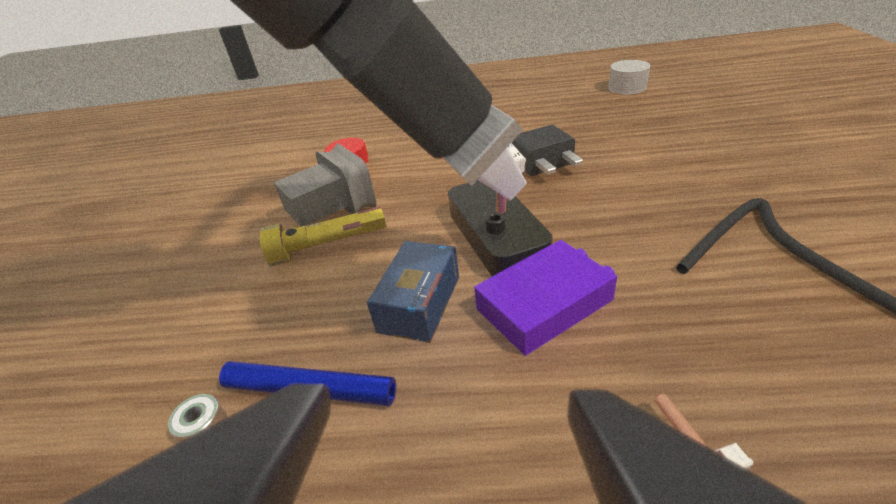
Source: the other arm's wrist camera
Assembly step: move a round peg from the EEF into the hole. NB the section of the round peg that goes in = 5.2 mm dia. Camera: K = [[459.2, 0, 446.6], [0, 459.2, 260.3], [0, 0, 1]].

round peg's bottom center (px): (501, 211)
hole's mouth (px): (495, 217)
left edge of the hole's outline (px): (489, 217)
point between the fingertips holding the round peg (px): (504, 179)
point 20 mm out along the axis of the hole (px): (493, 186)
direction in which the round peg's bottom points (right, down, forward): [0.06, 0.69, 0.72]
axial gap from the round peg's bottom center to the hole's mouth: 9.7 mm
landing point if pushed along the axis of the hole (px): (501, 225)
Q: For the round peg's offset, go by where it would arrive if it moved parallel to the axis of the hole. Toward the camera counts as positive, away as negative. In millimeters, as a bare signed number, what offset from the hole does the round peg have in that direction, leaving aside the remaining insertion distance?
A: 8.4
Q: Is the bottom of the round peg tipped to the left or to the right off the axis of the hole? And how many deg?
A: left, 3°
